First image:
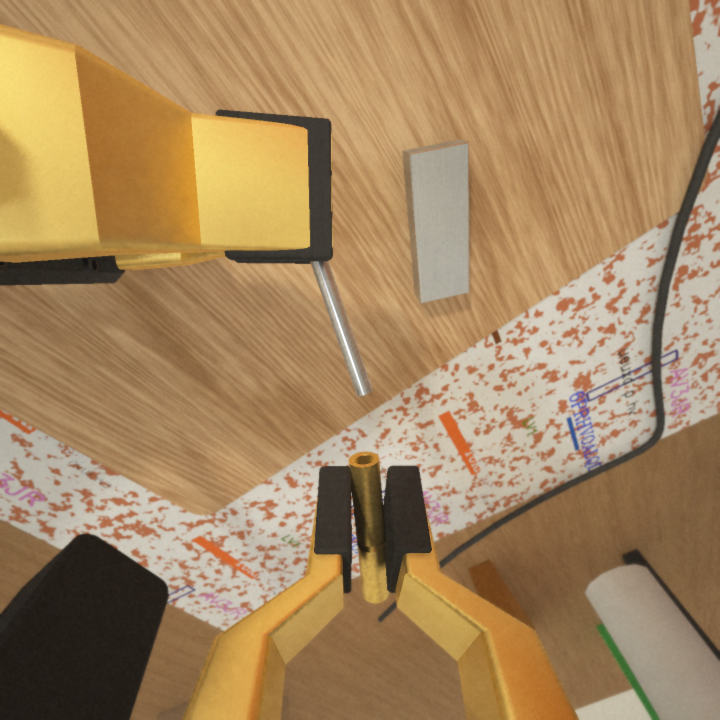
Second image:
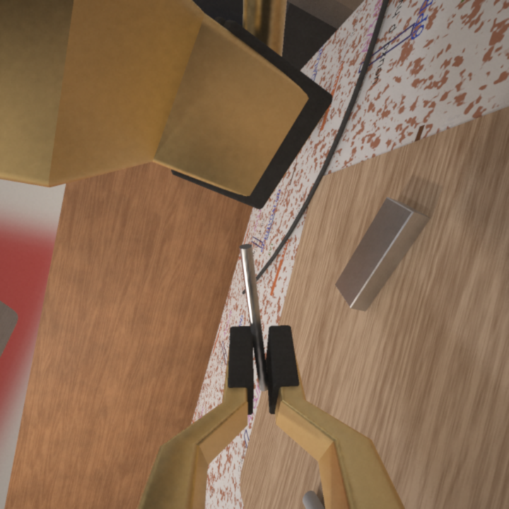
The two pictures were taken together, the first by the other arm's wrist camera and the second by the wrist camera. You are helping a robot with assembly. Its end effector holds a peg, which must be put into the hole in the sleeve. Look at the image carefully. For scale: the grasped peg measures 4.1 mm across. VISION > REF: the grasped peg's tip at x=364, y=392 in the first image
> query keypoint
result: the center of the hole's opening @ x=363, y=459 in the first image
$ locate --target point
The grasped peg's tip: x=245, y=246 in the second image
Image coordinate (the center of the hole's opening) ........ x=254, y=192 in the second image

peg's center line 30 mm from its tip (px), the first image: x=323, y=274
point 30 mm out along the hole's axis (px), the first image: x=353, y=347
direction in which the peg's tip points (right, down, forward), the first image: [0.32, 0.94, 0.14]
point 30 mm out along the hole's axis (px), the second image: x=250, y=276
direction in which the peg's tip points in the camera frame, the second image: [-0.11, -0.91, -0.41]
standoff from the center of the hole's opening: 19 mm
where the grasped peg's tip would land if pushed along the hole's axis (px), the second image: x=247, y=189
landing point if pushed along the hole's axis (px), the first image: x=370, y=461

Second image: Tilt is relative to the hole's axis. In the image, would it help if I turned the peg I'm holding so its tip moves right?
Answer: Yes

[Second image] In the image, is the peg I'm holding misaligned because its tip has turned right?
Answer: No

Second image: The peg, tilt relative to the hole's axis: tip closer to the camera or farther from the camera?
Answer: farther

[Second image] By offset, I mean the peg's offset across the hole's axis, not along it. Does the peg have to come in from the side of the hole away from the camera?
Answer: Yes

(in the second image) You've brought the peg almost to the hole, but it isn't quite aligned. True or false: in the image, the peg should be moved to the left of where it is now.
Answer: False
